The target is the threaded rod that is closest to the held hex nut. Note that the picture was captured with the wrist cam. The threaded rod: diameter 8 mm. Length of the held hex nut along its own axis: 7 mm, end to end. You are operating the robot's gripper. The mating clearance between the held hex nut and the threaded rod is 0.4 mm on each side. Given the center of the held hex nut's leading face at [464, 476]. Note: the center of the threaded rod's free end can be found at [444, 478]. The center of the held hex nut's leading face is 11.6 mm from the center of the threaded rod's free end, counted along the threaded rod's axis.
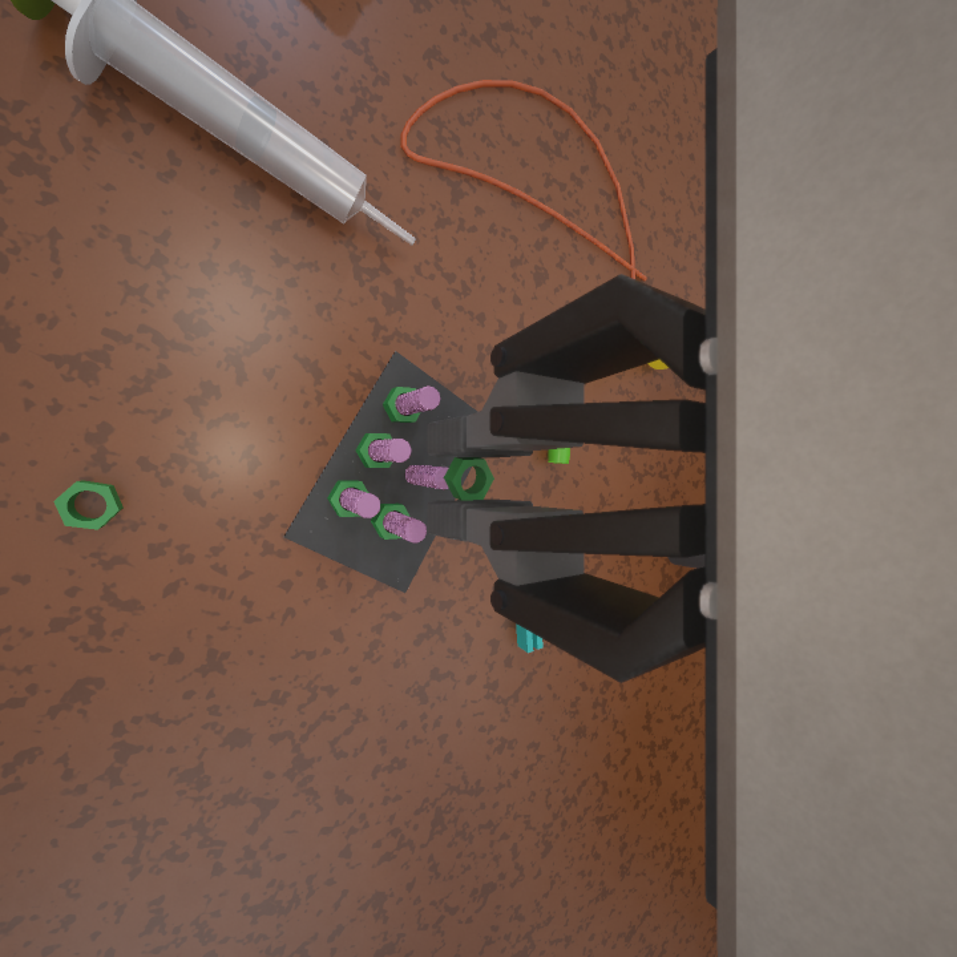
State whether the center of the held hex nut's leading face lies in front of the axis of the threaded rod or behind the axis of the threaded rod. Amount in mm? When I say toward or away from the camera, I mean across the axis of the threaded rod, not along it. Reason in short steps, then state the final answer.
Leading end at [464, 476], threaded rod at [444, 478]
Gap along the axis ≈ 11.6 mm
Pushed straight on, it lands at [448, 474]
Its miss has a component of 3.6 px away from the viewer
Scale that way ≈ 2.65 px/mm
Offset = 3.6 / 2.65 = 1.4 mm
=> 1.4 mm behind

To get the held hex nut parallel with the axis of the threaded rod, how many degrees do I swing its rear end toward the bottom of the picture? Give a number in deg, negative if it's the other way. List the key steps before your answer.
Leading end at [464, 476]
10 mm back along its center line: [478, 481]
If it were straight, that would be at [478, 478]
The difference has a component of 3.8 px toward the bottom of the picture
At about 3.3 px/mm, that's 3.8 / 3.3 = 1.2 mm
Its rear end leans asin(1.2 / 10) = 7° that way, so its leading end points toward the top of the picture
=> -7

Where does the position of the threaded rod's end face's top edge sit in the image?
[446, 467]

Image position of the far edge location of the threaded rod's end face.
[454, 479]

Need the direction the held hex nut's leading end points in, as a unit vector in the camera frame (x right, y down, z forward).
[-0.47, -0.17, 0.87]

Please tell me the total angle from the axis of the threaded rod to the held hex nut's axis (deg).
7
